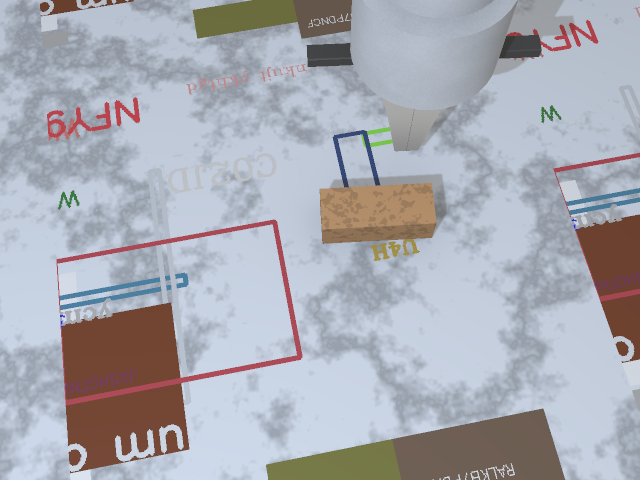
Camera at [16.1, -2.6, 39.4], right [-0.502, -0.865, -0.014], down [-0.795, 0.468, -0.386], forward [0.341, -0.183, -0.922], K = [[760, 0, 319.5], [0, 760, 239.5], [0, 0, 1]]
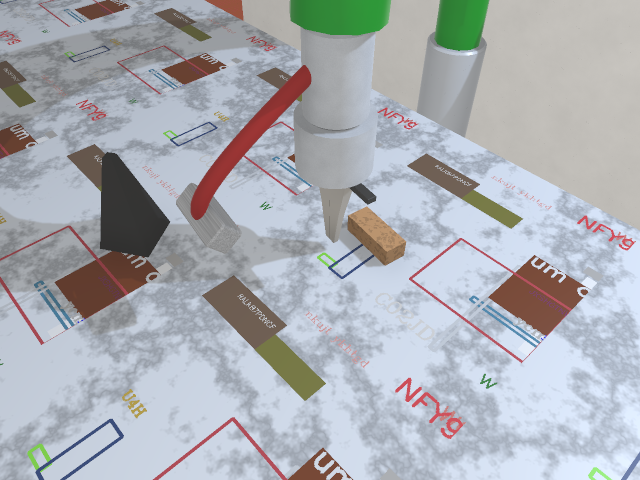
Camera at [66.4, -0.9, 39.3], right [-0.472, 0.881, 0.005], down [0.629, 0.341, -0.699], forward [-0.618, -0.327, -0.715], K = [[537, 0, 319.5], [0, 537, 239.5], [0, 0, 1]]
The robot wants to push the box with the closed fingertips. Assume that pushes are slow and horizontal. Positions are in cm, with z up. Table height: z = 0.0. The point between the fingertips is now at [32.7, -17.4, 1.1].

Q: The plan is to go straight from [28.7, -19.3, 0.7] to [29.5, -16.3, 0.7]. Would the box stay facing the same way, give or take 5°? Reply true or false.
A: true
